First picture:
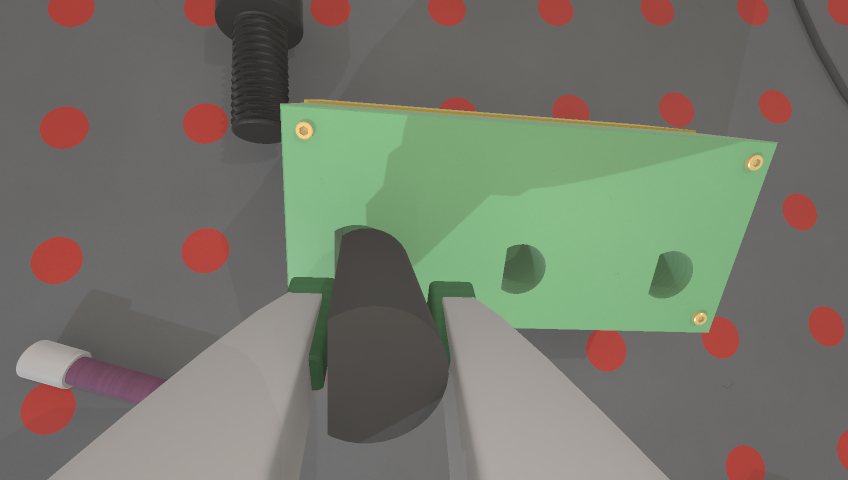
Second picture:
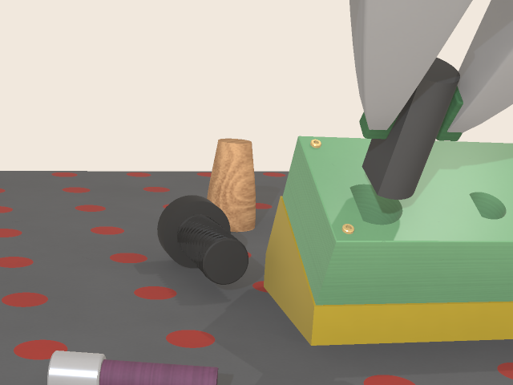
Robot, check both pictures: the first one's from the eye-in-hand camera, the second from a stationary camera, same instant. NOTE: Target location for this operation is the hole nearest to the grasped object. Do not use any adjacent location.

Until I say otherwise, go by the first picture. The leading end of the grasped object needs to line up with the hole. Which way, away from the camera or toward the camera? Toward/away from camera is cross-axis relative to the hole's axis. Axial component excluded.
away
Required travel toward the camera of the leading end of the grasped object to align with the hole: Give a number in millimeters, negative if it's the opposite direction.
-2.3
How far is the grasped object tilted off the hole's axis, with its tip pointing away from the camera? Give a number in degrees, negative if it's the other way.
6
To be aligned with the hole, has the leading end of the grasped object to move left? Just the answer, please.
yes
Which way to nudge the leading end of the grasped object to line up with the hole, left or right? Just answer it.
left
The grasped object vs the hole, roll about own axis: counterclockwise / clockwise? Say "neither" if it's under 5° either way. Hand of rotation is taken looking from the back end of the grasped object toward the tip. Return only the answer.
neither
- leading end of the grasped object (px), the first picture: [367, 270]
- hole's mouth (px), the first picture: [358, 263]
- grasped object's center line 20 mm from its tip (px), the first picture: [368, 303]
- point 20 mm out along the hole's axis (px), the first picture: [350, 299]
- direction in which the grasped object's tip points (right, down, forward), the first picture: [-0.15, -0.25, 0.95]
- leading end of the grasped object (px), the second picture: [385, 181]
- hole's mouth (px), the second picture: [372, 204]
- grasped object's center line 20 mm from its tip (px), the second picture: [403, 132]
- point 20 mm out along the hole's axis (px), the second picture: [388, 159]
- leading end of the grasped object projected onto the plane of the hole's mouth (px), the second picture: [378, 200]
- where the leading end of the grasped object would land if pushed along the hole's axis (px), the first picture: [368, 257]
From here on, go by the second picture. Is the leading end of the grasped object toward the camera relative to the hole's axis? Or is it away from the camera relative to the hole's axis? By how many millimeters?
away, 3.0 mm
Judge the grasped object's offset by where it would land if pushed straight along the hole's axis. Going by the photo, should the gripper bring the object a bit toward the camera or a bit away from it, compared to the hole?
A bit toward the camera, 3.0 mm.
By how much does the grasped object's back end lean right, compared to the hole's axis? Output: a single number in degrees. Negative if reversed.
1
